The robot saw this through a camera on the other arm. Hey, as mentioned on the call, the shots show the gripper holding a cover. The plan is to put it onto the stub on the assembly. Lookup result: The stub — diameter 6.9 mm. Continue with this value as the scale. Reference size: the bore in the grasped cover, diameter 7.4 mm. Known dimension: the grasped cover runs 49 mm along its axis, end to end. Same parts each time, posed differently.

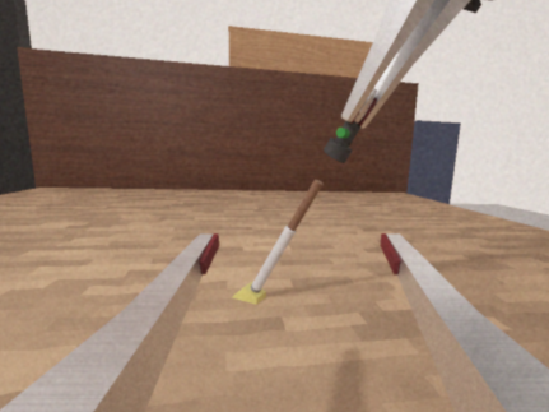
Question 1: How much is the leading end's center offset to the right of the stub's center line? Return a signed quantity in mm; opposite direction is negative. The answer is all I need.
0.0

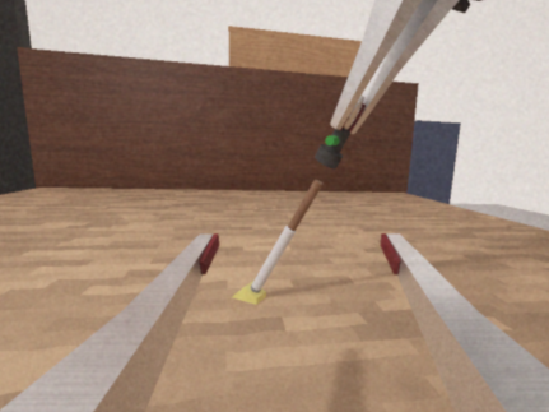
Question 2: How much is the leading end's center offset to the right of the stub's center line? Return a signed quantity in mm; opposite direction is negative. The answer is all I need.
-3.0

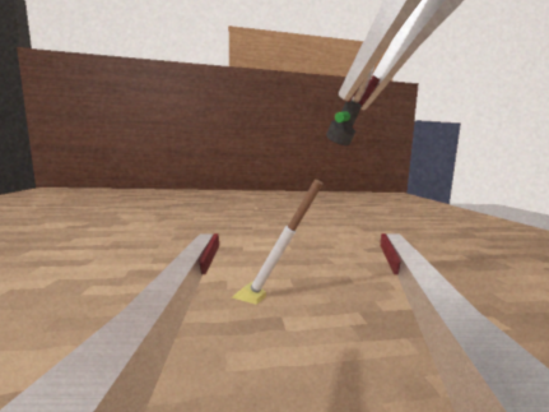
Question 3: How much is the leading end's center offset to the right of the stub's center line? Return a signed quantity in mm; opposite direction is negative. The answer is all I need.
-3.5

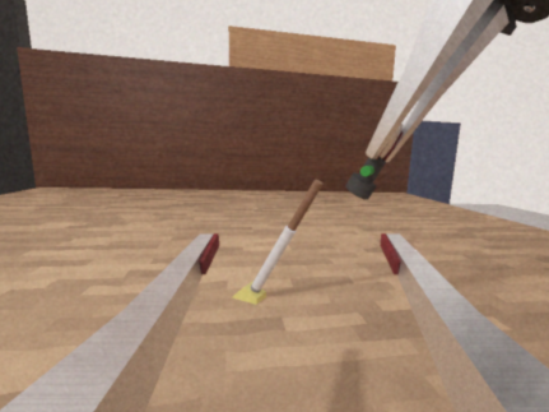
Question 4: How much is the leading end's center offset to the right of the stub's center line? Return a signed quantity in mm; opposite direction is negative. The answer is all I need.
25.5

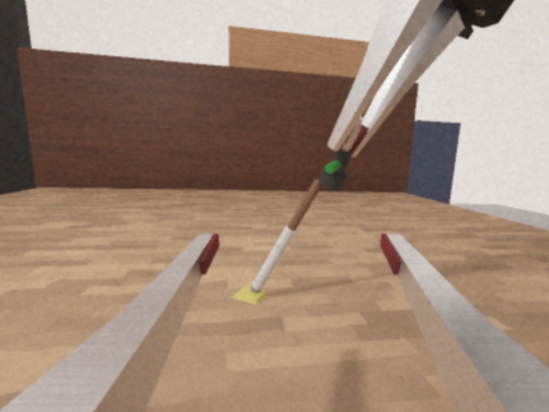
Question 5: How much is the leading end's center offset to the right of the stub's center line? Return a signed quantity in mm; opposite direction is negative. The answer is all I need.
7.4

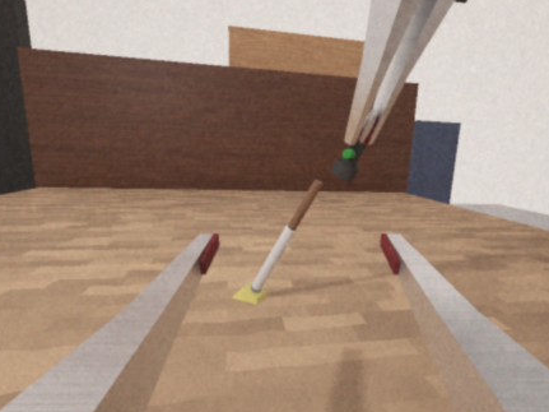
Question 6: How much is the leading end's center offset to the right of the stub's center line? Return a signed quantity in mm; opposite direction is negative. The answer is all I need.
11.6

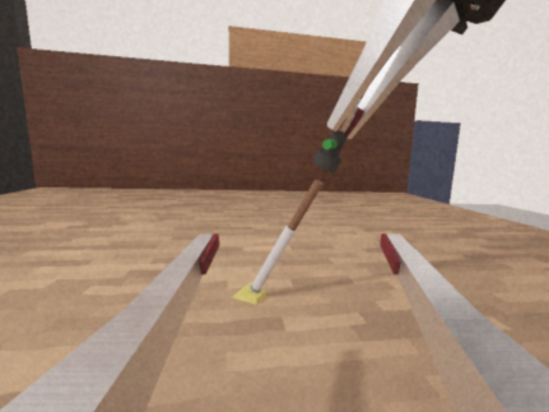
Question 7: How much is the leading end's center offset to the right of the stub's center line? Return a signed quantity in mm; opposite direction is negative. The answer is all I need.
-2.3

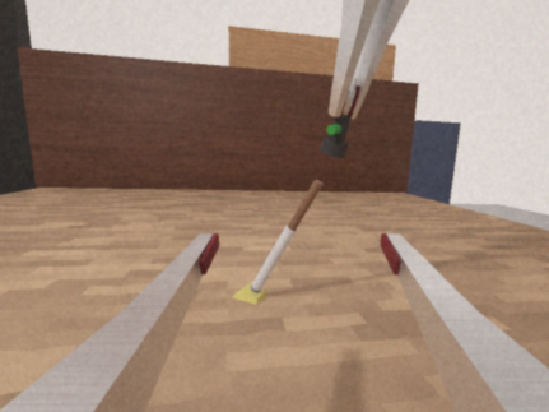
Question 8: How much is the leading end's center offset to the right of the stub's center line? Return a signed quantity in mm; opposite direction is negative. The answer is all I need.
-2.0
